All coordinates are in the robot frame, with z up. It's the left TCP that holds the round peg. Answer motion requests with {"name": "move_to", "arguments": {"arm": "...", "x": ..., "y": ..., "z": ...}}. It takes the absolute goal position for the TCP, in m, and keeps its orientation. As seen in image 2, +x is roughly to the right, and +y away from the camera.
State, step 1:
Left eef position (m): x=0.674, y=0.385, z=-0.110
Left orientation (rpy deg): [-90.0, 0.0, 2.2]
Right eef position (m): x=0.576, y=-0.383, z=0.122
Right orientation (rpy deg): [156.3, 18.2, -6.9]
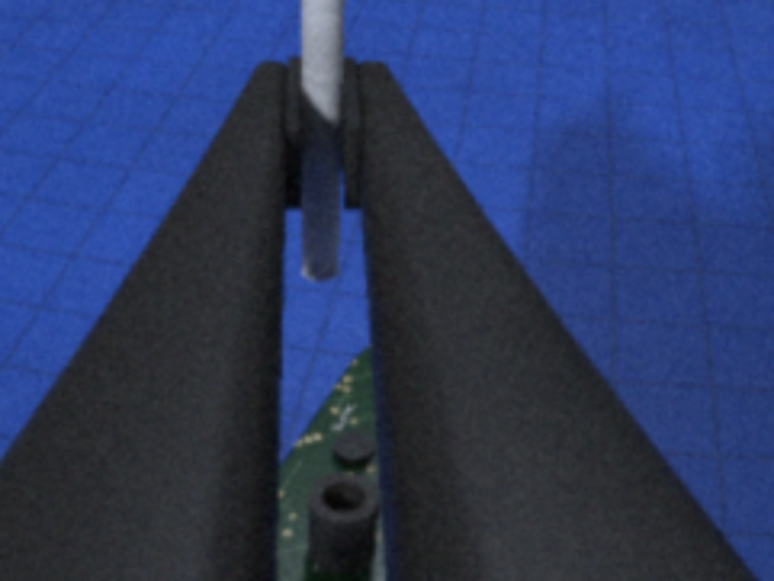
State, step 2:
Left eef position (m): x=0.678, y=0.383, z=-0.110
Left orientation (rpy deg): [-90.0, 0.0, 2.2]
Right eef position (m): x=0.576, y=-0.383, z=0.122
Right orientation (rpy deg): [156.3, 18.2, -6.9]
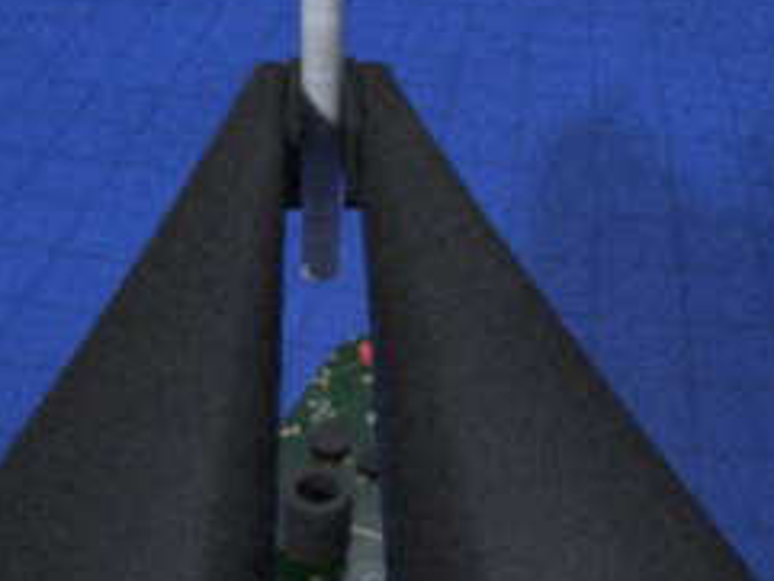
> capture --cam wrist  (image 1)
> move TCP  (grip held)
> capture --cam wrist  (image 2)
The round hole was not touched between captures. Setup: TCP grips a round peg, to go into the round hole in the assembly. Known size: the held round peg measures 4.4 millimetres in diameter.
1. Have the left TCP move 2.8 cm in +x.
{"name": "move_to", "arguments": {"arm": "left", "x": 0.706, "y": 0.383, "z": -0.110}}

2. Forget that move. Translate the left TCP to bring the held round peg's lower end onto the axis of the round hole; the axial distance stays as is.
{"name": "move_to", "arguments": {"arm": "left", "x": 0.678, "y": 0.381, "z": -0.110}}
